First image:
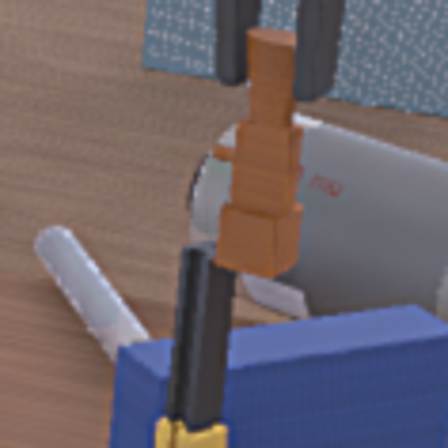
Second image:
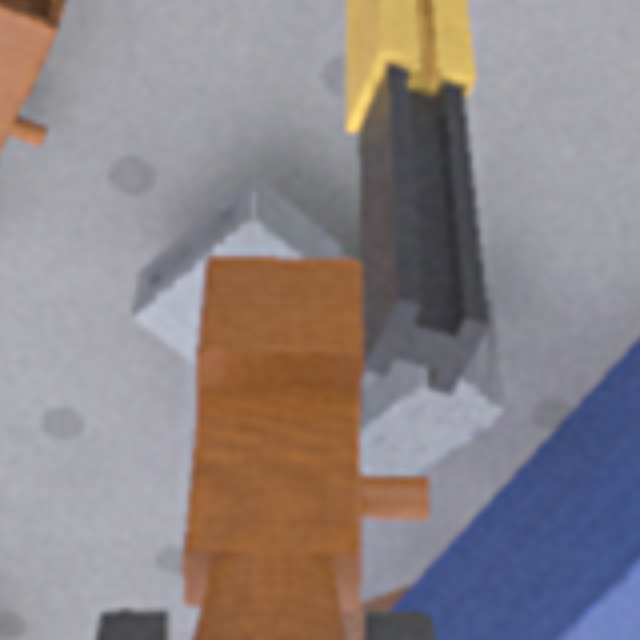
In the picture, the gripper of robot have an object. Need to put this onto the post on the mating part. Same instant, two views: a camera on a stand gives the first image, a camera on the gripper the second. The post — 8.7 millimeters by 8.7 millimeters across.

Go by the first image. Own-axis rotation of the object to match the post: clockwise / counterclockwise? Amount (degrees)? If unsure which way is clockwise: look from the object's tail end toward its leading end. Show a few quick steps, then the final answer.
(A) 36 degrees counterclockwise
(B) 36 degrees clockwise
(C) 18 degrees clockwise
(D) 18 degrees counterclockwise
Across its leading end, its midline runs from (227, 256) to (284, 272)
Matched to the post, that would run from (233, 253) to (278, 274)
So it's rolled about 18° counterclockwise
Answer: C

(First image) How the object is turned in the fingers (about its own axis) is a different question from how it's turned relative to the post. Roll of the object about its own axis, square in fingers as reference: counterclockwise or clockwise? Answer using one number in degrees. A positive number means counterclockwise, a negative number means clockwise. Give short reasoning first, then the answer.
Across its leading end, its midline runs from (227, 256) to (284, 272)
Square in the fingers, that would run from (227, 256) to (284, 272)
So it's rolled about 0°
Answer: 0

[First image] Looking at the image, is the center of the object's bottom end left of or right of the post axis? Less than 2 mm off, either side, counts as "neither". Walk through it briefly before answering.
Leading end at (255, 264), post at (210, 249)
Gap along the axis ≈ 1.2 mm
Pushed straight on, it lands at (255, 269)
Its miss has a component of 46.5 px right
Scale that way ≈ 4.72 px/mm
Offset = 46.5 / 4.72 = 9.9 mm
Answer: Right

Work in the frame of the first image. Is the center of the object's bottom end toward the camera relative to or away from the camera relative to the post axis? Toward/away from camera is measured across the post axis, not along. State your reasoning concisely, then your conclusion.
The first image: leading end at (255, 264), post at (210, 249)
The second image: leading end at (282, 317), post at (425, 348)
Let g be the gap along the axis, d the offset away from the first image's camera, and s the offset to the right in the first image
s ≈ 9.9 mm
In the first image it looks -2.1 mm out along the axis: 0.94 g + 0.35 d = -2.1
In the second image it looks -3.5 mm out along the axis: 0.63 g + 0.73 d + 0.25 s = -3.5
Solving: g = 1.2 mm, d = -9.2 mm
Answer: Toward
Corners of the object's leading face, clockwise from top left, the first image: (212, 264), (241, 247), (298, 263), (269, 280)
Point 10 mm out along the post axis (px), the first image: (214, 206)
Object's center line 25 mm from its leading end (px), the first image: (267, 153)
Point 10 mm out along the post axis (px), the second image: (430, 421)
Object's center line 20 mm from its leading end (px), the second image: (276, 472)
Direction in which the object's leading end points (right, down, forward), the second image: [0.00, -0.62, 0.79]
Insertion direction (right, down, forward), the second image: [0.00, -0.62, 0.78]
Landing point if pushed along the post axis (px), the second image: (283, 309)
